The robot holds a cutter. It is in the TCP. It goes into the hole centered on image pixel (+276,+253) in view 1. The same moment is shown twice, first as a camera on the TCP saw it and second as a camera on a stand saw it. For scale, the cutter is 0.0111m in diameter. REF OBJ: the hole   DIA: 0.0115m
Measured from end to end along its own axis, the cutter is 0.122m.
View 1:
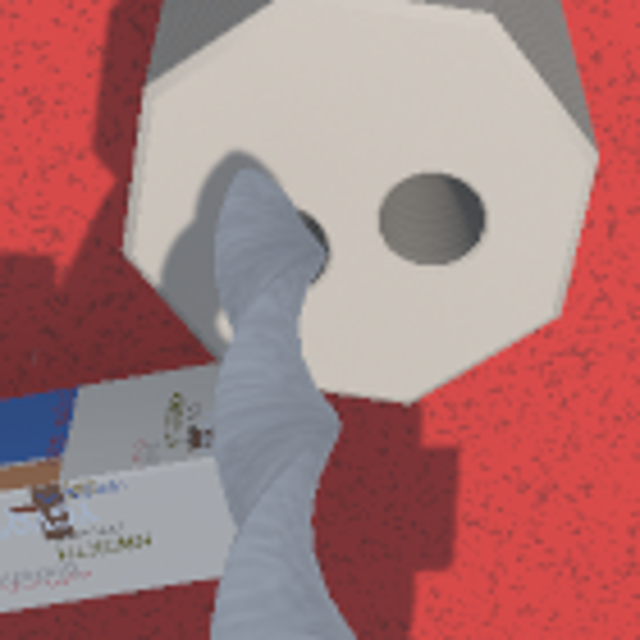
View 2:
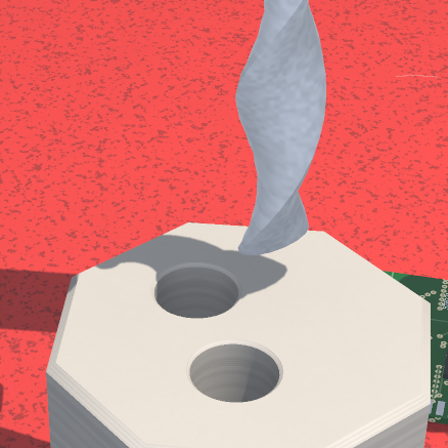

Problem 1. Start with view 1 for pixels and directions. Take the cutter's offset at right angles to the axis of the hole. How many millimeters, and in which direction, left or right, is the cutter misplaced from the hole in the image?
1 mm, left

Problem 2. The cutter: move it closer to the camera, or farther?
Farther

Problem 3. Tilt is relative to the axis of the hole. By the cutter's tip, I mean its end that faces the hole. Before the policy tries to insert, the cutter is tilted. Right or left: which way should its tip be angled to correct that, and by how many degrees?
Right, 3 degrees
